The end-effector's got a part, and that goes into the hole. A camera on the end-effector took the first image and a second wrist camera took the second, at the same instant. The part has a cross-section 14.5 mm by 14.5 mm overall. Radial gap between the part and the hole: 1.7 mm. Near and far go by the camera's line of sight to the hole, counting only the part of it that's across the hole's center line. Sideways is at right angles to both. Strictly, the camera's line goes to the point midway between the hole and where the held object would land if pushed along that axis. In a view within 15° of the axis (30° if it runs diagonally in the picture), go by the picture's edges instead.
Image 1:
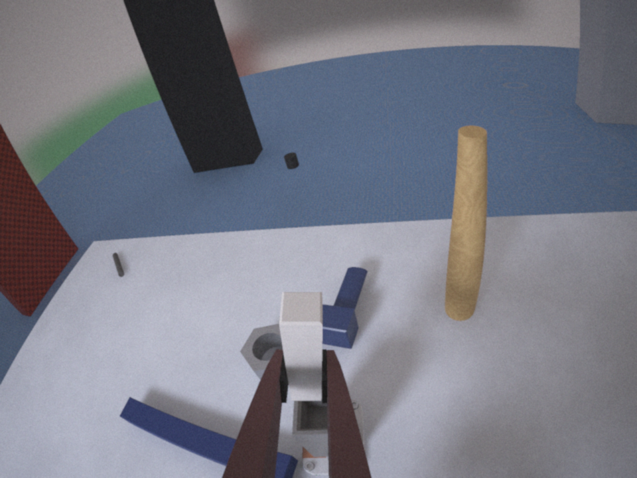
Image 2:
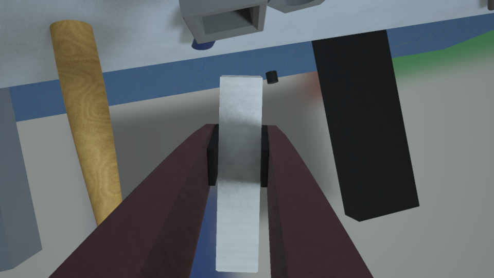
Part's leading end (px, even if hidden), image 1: (306, 388)
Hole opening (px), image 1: (316, 411)
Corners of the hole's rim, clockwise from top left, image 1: (300, 397), (333, 395), (333, 426), (299, 428)
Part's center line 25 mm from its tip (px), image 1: (305, 365)
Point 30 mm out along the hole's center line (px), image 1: (302, 389)
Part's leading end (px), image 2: (242, 79)
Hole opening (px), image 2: (228, 25)
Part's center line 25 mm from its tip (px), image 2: (240, 147)
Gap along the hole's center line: 1.76 cm
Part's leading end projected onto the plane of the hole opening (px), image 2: (232, 31)
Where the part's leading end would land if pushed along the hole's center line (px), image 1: (314, 401)
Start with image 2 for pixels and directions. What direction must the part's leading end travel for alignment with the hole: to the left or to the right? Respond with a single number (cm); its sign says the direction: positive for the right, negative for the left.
-0.12
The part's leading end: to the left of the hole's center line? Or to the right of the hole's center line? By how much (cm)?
0.12 cm right
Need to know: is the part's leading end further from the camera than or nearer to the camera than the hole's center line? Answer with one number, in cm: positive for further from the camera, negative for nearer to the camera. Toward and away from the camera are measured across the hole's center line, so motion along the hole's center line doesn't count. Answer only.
0.65
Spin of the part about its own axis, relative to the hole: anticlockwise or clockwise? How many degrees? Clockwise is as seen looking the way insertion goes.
1° anticlockwise
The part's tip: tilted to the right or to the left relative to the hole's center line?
Right
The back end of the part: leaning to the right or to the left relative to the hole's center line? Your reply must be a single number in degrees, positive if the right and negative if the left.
-13
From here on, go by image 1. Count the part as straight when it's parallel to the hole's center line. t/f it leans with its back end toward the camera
true
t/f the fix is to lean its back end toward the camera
false
